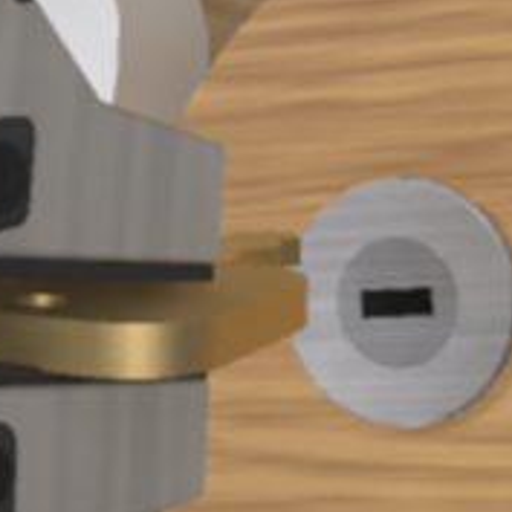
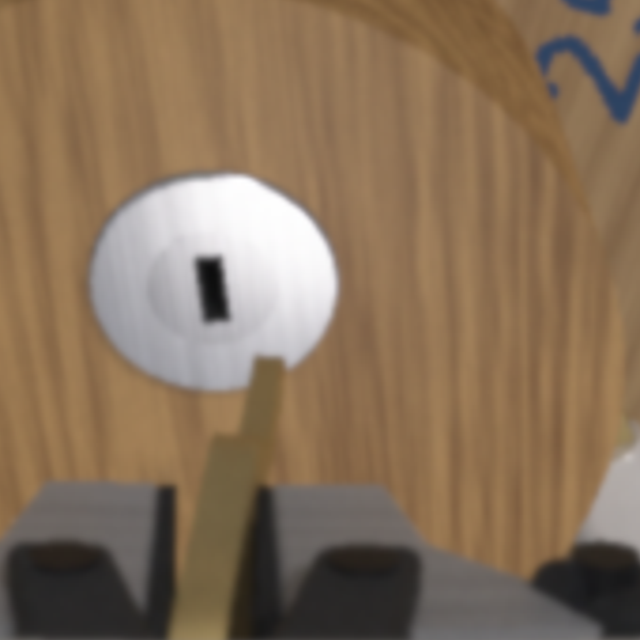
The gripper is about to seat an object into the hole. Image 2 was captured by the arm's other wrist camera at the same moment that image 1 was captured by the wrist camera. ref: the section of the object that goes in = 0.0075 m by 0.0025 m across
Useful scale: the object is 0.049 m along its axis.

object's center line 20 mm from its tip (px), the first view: (188, 276)
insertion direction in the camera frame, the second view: [0.00, -0.49, 0.87]
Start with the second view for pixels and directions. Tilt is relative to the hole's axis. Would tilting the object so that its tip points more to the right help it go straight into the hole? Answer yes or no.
no
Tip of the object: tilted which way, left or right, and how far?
6° to the right
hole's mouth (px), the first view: (396, 302)
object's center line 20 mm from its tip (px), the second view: (244, 516)
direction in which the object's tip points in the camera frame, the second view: [0.10, -0.53, 0.85]
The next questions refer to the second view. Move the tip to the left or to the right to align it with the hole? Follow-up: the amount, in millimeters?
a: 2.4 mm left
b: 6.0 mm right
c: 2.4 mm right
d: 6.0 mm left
d
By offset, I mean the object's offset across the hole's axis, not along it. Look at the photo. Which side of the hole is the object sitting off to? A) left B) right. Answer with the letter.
B
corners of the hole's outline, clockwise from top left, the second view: (192, 256), (222, 254), (231, 321), (202, 323)
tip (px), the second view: (271, 369)
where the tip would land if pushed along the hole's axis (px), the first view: (365, 240)
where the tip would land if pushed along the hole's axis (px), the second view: (273, 257)
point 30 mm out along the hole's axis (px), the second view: (199, 470)
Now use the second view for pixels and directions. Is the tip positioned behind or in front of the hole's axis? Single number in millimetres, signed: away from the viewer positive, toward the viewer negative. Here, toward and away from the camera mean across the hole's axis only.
-4.1
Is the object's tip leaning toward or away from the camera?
It's leaning toward the camera.
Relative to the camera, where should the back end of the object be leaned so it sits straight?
Toward the camera
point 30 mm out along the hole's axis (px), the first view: (271, 321)
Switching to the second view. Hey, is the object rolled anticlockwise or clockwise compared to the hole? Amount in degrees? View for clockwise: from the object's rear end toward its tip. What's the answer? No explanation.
7° clockwise
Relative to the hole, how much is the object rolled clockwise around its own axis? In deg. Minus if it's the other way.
+7
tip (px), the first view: (283, 244)
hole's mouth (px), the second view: (212, 289)
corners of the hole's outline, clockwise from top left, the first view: (359, 289), (432, 286), (434, 316), (361, 319)
